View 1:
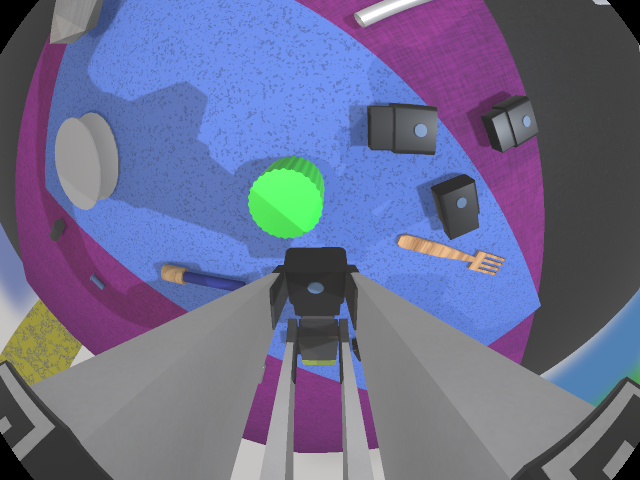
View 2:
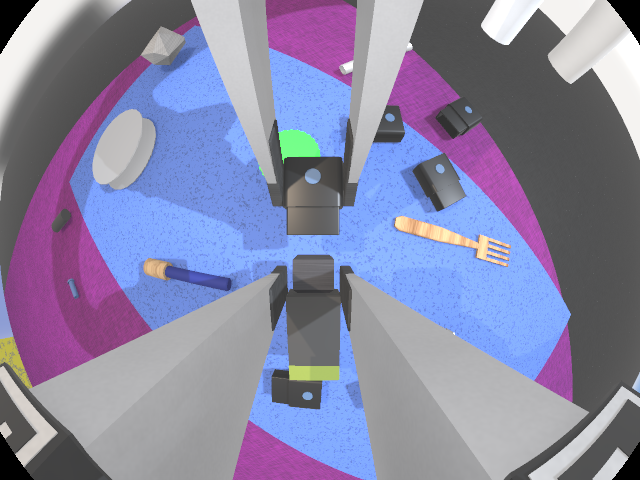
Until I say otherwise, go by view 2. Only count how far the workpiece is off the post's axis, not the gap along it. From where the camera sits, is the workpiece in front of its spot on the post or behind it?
in front
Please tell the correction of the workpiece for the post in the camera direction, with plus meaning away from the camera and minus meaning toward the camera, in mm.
+3.5 mm
